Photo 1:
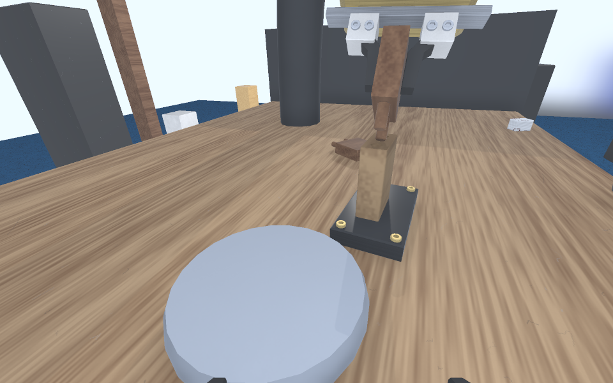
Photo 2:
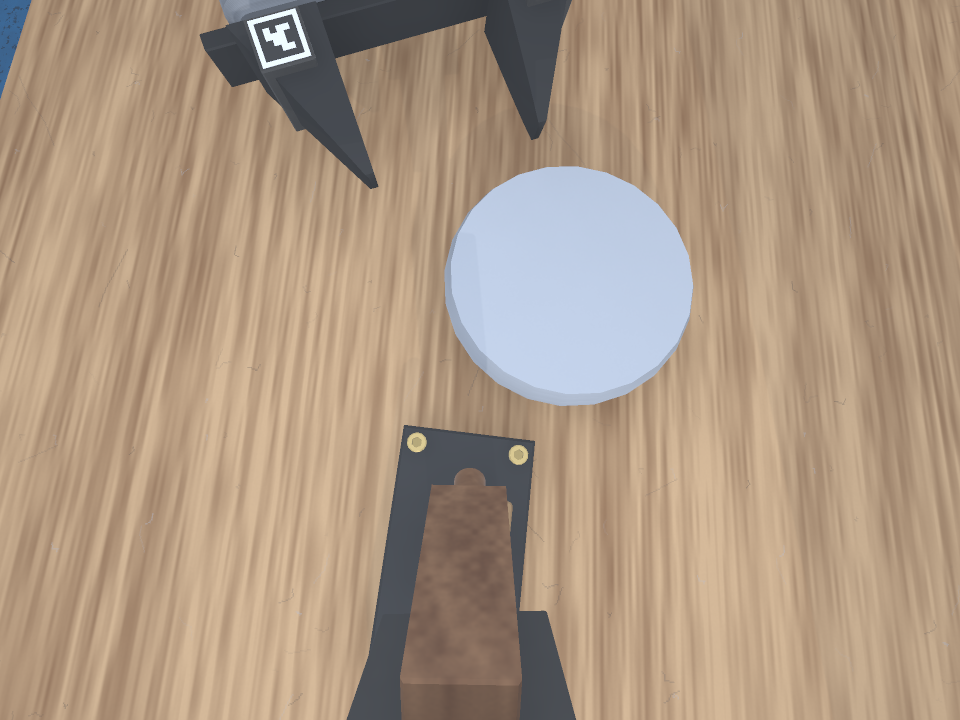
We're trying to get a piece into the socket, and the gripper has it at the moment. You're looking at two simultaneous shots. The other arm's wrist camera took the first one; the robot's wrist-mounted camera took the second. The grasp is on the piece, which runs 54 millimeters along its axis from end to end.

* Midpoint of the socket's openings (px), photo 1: [380, 140]
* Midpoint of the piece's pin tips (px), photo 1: [380, 135]
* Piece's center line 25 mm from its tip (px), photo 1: [387, 93]
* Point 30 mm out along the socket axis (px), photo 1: [385, 90]
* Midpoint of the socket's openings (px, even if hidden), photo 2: [470, 580]
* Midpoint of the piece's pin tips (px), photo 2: [469, 520]
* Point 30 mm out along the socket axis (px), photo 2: [473, 614]
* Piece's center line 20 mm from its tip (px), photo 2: [466, 588]
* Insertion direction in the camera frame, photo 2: [-0.03, 0.23, 0.97]
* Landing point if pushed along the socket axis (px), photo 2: [468, 517]
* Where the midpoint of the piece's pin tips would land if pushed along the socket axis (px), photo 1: [378, 146]
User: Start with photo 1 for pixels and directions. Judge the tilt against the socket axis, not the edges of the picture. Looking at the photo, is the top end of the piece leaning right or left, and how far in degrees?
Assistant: Right, 4°
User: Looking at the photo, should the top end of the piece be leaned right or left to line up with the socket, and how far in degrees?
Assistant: Left, 4°
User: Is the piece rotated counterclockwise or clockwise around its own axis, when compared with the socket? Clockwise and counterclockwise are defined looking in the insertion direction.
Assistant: Counterclockwise
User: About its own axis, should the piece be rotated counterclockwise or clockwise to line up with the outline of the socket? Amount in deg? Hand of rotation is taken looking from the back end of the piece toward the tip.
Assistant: 6° clockwise
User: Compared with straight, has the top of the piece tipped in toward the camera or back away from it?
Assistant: It has tipped 32 degrees back away from the camera.
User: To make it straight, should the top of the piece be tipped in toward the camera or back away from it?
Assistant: It should be tipped 32 degrees in toward the camera.
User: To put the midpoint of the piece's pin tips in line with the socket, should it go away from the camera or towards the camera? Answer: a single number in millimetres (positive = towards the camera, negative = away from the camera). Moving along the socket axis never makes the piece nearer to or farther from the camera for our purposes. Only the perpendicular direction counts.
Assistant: -13.7
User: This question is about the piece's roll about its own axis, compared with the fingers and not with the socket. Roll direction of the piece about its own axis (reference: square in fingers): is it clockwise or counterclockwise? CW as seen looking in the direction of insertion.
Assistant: Clockwise
